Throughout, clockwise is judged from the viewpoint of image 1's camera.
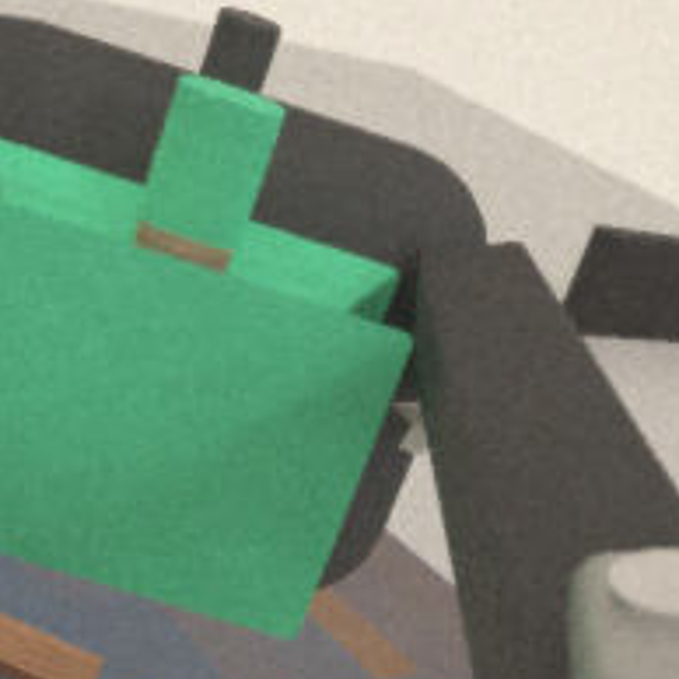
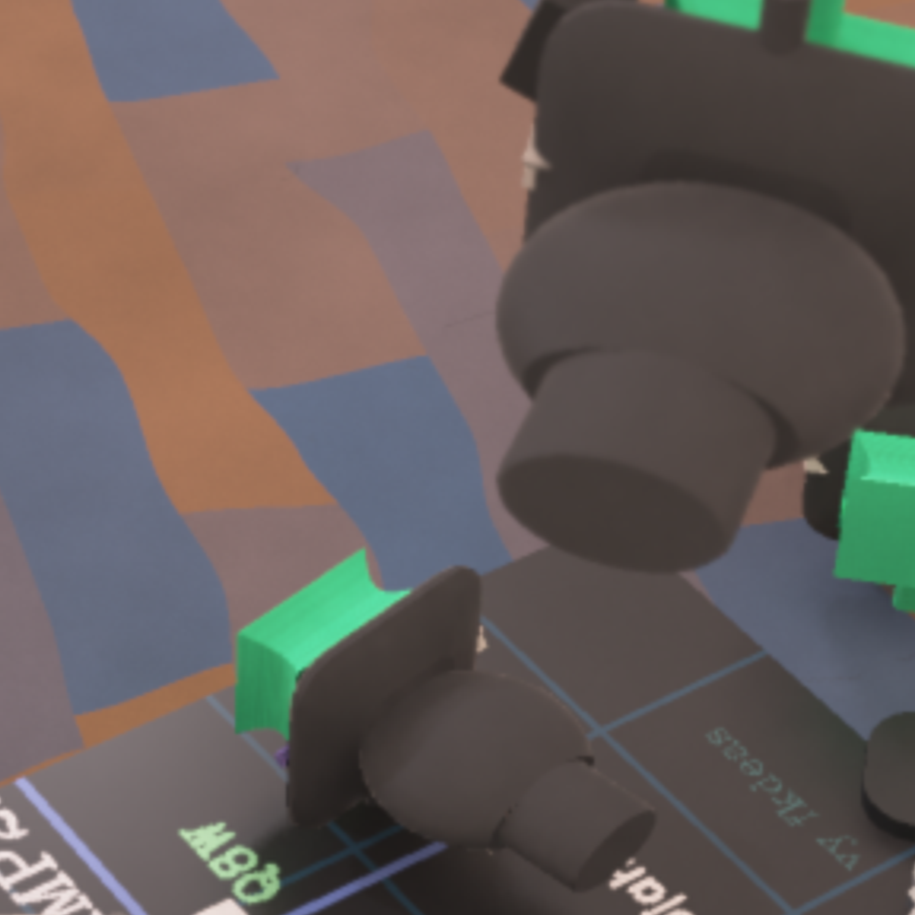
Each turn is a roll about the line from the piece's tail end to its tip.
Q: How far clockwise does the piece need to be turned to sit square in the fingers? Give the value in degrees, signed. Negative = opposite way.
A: -20.0
